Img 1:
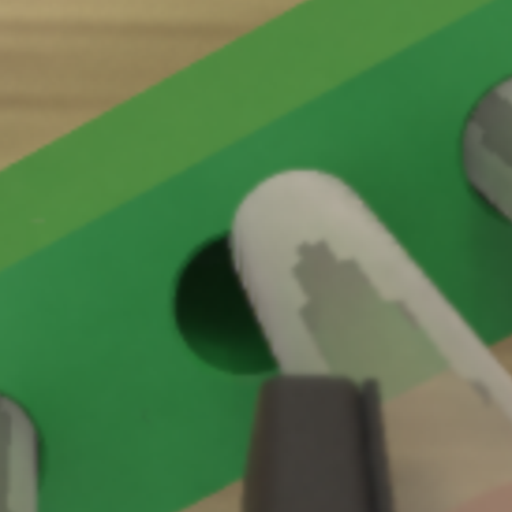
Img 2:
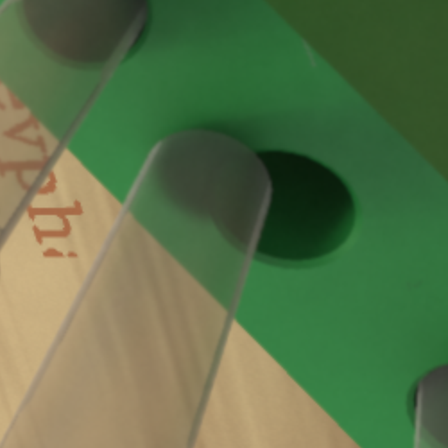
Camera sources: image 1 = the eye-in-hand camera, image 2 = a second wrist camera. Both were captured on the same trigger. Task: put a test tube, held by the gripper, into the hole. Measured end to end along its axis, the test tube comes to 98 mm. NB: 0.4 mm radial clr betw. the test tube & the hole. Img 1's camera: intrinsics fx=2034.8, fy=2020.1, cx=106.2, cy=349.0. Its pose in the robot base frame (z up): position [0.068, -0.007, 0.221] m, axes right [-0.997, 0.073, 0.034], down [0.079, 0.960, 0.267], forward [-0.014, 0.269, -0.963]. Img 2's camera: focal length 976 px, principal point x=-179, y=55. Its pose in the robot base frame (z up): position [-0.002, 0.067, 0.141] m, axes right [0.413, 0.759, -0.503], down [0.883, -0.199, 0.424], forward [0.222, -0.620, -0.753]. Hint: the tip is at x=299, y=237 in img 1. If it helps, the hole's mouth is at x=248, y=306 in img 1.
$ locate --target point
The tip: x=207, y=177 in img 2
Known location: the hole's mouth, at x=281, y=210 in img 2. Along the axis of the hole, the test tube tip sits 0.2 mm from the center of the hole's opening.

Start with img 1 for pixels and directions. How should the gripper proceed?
Move the test tube 4 mm left and 6 mm down in the image. Then guide it straight in.
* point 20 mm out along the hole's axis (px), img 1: x=274, y=369
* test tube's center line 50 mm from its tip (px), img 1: x=404, y=404
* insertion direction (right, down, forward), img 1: [-0.03, -0.27, 0.96]
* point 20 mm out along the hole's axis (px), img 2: x=246, y=338
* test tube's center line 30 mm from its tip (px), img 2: x=128, y=371
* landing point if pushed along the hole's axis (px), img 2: x=208, y=176
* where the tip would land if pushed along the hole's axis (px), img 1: x=299, y=237
